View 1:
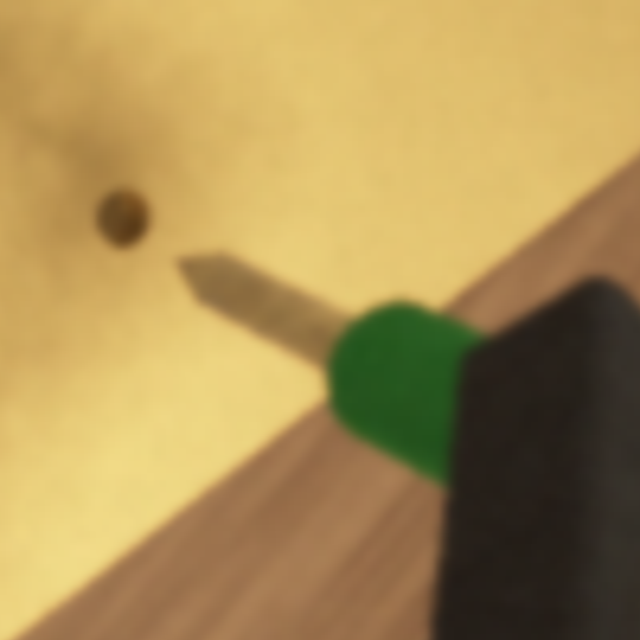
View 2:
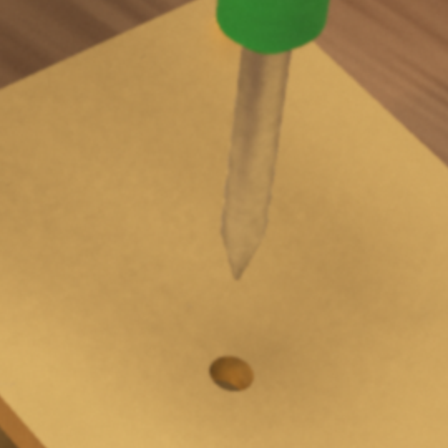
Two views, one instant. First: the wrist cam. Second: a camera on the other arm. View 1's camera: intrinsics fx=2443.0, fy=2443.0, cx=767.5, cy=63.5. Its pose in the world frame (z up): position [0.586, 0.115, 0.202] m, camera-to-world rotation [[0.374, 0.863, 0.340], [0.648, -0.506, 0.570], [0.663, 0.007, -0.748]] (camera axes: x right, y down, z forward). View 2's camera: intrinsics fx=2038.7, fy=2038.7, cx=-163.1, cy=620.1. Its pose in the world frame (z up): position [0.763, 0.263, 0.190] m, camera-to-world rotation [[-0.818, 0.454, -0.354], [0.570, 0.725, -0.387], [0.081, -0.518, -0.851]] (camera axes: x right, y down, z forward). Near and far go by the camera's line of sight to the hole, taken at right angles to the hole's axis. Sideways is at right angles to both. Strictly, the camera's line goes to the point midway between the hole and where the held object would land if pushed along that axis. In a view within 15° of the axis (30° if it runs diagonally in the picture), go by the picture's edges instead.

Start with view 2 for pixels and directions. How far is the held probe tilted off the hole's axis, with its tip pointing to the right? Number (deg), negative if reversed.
9.2
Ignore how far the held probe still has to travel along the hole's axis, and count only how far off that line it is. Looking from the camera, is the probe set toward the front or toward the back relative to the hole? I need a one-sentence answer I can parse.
It is set toward the back.
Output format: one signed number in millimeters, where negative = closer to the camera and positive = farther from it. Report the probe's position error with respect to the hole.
1
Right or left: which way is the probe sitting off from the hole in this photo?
left
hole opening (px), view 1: [123, 219]
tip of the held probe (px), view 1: [179, 260]
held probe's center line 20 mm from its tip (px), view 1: [303, 325]
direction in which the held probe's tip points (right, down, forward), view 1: [-0.61, -0.15, 0.78]
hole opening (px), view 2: [231, 373]
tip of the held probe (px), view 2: [236, 278]
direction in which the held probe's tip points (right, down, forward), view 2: [0.07, 0.56, 0.82]
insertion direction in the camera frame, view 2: [-0.08, 0.52, 0.85]
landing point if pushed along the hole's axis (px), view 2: [206, 358]
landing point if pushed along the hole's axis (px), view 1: [100, 249]
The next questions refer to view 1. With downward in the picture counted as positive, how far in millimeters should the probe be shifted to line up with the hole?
-3 mm
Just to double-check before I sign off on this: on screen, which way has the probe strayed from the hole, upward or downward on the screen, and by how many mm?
Downward, 3 mm
